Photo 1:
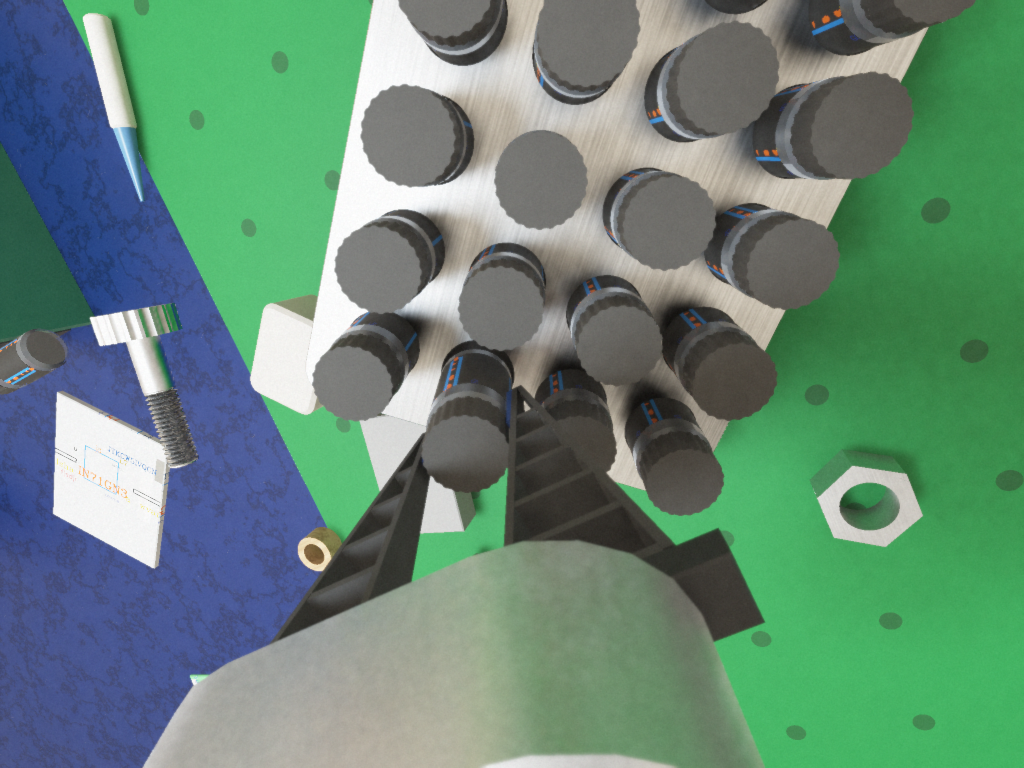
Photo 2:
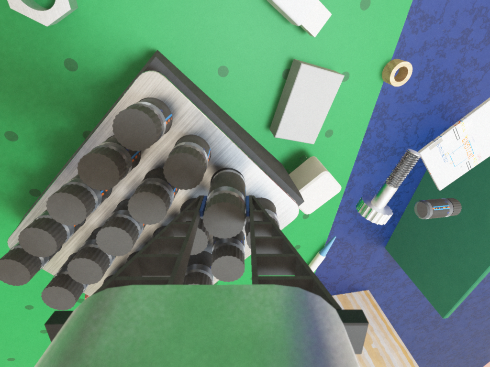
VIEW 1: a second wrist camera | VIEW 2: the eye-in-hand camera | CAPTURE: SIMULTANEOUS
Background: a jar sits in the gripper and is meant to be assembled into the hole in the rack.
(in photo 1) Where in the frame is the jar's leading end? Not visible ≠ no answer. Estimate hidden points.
(476, 381)

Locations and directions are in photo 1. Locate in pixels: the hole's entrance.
(477, 375)

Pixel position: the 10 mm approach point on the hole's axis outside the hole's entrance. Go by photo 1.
(475, 385)

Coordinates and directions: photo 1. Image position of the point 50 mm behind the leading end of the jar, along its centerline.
(466, 451)

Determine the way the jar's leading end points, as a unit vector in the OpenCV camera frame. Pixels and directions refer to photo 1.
[0.00, -0.38, 0.92]

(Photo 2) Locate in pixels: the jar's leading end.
(228, 184)

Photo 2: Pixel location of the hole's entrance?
(227, 184)

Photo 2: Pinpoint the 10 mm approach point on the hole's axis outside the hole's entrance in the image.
(227, 189)

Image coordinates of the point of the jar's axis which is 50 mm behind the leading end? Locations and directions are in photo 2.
(224, 219)

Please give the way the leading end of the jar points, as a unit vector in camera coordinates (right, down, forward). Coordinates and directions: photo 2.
[0.00, -0.38, 0.92]

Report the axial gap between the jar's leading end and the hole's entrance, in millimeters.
2.9 mm

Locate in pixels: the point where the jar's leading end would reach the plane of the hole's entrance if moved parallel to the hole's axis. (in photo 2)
(228, 183)

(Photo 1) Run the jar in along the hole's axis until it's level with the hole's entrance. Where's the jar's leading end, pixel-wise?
(477, 377)

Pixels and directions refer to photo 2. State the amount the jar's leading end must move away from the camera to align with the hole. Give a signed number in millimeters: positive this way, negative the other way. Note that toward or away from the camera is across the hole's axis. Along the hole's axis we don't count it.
0.8

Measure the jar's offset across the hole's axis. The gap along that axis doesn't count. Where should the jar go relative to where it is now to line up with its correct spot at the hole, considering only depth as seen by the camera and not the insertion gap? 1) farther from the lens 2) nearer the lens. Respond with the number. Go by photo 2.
1

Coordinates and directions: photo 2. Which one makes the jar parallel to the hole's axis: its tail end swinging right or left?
right

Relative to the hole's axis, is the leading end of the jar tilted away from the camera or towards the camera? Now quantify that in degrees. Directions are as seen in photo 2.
away, 2°
